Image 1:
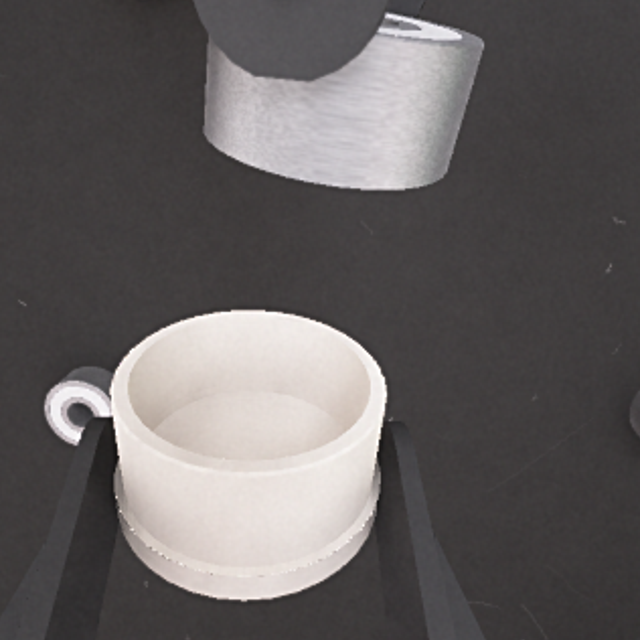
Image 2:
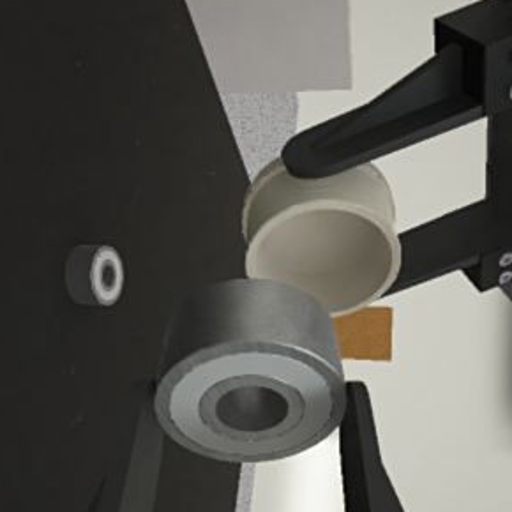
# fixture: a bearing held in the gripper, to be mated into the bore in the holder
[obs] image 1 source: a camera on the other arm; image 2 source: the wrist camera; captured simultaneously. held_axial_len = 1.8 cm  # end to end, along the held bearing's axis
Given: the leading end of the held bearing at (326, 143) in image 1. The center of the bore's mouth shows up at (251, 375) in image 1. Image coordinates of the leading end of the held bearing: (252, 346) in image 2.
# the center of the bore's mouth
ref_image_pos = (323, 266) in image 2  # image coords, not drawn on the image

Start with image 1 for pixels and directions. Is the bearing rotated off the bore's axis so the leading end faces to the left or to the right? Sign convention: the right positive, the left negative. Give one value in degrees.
-5
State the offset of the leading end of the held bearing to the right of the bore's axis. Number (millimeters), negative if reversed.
10.0
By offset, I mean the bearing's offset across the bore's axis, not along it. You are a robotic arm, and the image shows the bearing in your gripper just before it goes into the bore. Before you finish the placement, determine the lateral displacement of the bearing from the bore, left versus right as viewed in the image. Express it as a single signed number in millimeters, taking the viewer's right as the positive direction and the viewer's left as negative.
+10.0 mm
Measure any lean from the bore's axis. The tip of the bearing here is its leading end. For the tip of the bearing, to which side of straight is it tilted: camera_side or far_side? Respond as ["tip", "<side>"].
["tip", "far_side"]
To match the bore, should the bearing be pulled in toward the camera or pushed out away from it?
Pulled in
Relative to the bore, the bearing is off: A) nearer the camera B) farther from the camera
B
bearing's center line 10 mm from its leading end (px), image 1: (338, 73)
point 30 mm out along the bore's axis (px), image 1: (254, 190)
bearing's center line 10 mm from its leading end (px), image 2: (252, 380)
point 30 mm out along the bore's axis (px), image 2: (331, 351)
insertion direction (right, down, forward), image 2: [-0.04, -0.74, 0.68]
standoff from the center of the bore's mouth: 32.9 mm
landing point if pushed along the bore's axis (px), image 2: (256, 250)
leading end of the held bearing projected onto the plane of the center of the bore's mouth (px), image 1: (312, 326)
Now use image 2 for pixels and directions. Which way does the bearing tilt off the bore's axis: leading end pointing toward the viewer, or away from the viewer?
away
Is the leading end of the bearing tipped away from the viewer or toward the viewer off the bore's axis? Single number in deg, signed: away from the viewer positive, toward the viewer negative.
6
